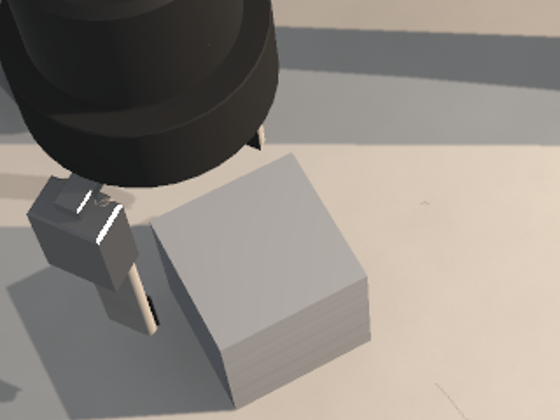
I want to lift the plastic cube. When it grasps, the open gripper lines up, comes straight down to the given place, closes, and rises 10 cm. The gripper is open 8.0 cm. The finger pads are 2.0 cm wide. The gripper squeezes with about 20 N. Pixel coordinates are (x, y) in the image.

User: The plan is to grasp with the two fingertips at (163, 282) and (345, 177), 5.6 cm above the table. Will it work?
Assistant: Yes
